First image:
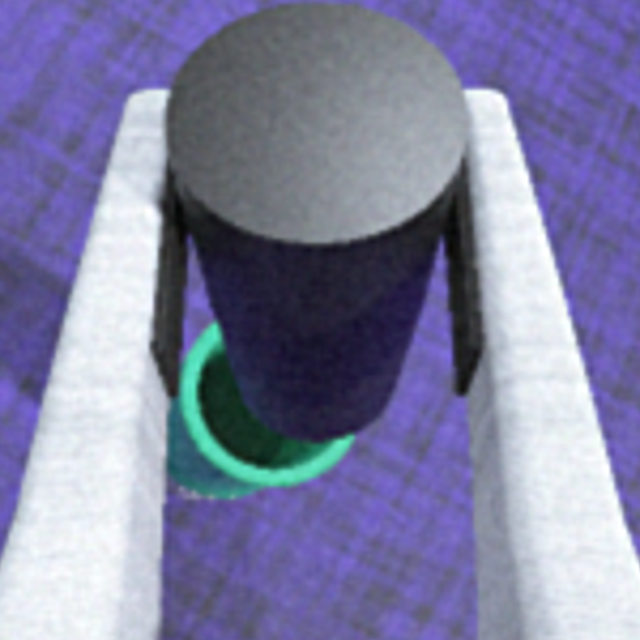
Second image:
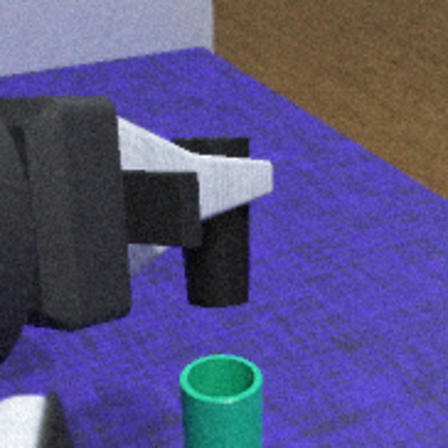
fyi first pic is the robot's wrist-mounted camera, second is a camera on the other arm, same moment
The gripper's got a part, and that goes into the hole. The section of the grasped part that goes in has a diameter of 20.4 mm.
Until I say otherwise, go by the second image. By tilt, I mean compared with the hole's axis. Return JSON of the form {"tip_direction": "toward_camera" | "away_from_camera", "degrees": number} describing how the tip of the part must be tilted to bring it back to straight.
{"tip_direction": "away_from_camera", "degrees": 19}
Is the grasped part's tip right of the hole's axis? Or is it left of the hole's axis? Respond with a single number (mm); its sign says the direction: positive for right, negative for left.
0
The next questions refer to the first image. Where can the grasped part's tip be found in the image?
(317, 366)
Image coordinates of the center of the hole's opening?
(274, 393)
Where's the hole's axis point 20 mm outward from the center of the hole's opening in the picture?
(304, 375)
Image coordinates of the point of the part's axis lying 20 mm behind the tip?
(316, 282)
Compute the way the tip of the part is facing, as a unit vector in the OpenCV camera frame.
[-0.01, 0.60, 0.80]
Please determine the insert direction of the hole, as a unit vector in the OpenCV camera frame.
[-0.23, 0.36, 0.90]
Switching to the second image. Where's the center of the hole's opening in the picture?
(221, 377)
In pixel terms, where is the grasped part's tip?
(218, 301)
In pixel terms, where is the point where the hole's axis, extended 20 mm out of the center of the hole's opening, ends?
(219, 322)
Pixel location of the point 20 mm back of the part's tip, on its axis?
(215, 232)
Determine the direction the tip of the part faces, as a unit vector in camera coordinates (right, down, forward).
[0.02, 0.94, 0.33]
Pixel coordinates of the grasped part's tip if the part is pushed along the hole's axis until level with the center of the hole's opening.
(221, 377)
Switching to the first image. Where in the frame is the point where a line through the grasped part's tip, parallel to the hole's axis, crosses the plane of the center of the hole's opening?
(274, 393)
